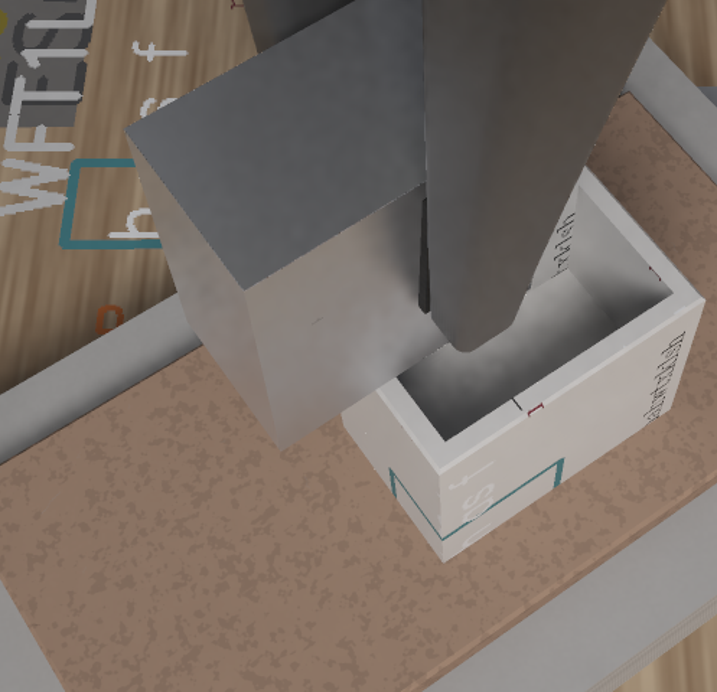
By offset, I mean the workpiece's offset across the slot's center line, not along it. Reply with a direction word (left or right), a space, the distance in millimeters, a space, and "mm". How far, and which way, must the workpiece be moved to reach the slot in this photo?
right 15.4 mm
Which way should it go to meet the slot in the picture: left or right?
Right
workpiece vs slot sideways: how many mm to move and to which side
15.4 mm, right
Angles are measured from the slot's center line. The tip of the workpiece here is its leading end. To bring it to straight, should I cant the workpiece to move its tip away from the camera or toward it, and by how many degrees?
Tip toward the camera, 3°
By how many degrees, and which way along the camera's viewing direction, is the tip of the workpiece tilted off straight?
3° away from the camera
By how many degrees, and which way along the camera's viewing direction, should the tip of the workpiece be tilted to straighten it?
3° toward the camera
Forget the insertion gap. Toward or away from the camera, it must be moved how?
Away from the camera
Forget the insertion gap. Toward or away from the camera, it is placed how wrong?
Too much toward the camera
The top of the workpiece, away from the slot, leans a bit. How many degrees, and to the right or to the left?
3° to the right
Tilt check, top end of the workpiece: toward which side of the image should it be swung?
Left
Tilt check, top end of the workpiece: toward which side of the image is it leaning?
Right
